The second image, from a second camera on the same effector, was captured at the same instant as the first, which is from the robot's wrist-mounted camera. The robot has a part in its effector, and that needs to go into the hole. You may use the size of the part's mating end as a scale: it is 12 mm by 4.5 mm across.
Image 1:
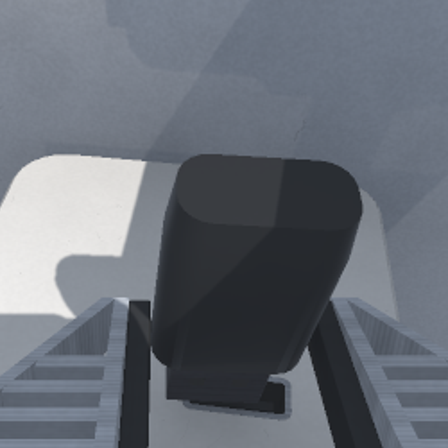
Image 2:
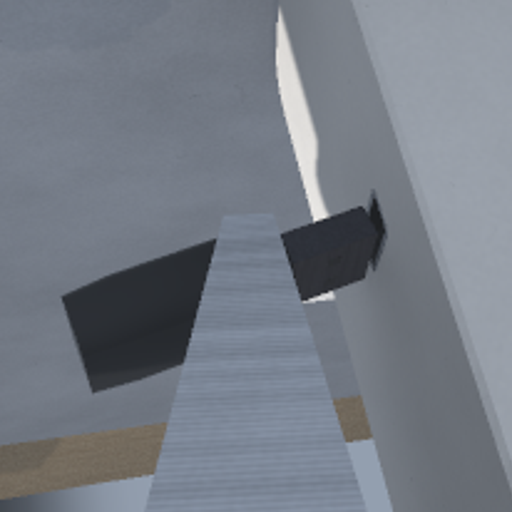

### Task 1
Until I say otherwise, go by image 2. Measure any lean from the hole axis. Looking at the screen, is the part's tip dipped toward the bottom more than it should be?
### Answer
No
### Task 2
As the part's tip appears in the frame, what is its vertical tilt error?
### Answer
Tip tilted up
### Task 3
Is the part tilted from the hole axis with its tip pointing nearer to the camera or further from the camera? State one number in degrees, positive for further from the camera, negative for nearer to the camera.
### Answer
8
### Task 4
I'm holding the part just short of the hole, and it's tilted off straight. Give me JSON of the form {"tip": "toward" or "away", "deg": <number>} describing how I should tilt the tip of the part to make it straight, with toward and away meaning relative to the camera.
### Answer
{"tip": "toward", "deg": 8}
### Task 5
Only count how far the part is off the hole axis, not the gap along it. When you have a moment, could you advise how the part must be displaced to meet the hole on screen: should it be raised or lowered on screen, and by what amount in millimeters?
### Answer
Raised, 1.1 mm
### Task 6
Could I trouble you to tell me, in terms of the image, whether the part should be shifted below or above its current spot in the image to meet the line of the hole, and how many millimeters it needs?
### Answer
Above, 1.1 mm
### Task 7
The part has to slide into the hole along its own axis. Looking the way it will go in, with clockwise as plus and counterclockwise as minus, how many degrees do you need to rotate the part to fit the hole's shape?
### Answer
+7°
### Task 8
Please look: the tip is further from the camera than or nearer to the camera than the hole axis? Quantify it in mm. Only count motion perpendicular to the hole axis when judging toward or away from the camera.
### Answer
further, 3.2 mm
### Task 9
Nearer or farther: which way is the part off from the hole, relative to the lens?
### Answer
Farther
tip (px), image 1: x=211, y=386
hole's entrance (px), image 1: x=237, y=393
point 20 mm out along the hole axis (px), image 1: x=252, y=286
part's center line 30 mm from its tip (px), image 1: x=252, y=247
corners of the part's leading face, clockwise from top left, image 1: x=165, y=368, x=255, y=372, x=258, y=404, x=165, y=400
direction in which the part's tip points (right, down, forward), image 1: [-0.08, 0.62, 0.78]
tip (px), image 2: x=364, y=243
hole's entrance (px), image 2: x=374, y=231
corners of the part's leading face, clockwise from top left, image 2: x=362, y=204, x=379, y=233, x=365, y=279, x=350, y=252
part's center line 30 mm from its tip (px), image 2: x=142, y=322
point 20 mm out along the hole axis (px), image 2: x=217, y=264
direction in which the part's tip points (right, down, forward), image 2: [0.92, -0.31, 0.25]
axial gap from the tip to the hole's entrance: 0.9 mm
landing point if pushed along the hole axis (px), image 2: x=370, y=241
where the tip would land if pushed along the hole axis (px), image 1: x=211, y=390
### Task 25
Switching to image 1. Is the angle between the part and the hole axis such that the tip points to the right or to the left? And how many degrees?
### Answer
left, 5°
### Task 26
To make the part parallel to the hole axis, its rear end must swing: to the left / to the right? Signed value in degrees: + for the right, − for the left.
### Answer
-5
